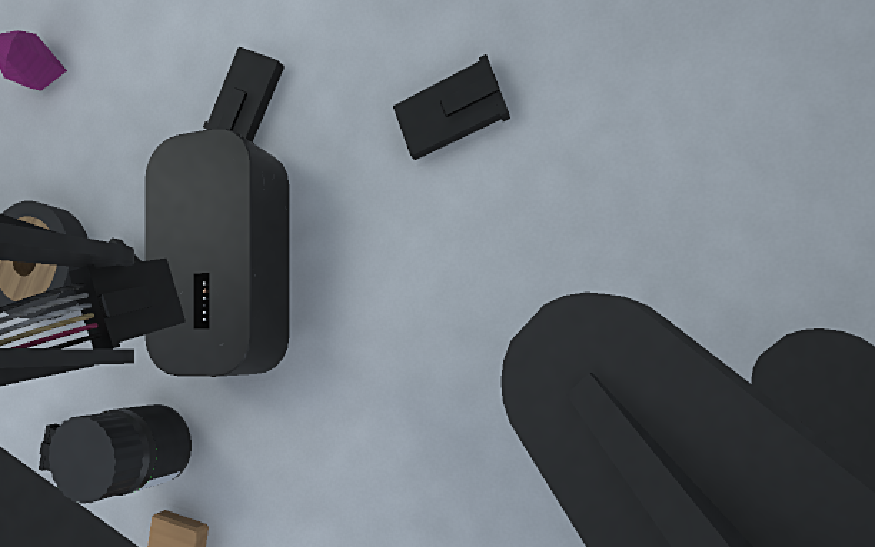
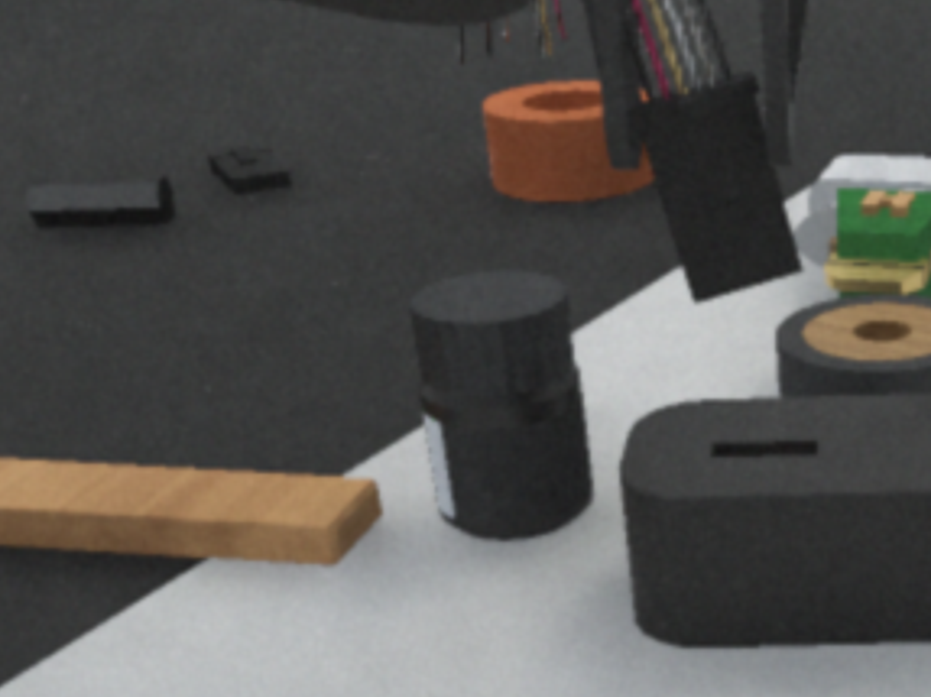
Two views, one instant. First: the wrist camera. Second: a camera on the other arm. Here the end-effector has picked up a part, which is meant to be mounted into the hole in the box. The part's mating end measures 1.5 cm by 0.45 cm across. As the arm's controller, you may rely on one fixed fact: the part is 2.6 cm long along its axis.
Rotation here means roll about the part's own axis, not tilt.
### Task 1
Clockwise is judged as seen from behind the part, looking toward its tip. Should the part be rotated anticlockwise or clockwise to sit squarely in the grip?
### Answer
Clockwise
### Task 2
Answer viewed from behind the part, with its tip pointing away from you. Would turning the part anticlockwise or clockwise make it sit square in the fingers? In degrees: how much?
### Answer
Clockwise, 12 degrees
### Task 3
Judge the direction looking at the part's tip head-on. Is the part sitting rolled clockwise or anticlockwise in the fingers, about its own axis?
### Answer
Clockwise
